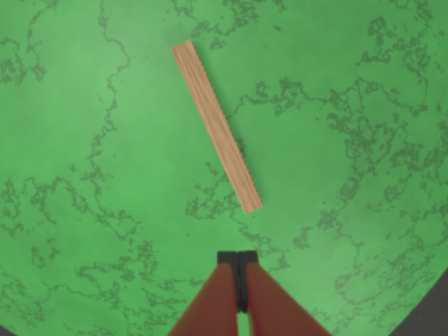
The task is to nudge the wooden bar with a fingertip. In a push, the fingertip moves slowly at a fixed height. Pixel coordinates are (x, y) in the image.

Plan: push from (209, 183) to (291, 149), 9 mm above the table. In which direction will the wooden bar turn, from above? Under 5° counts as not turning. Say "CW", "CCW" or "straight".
CCW
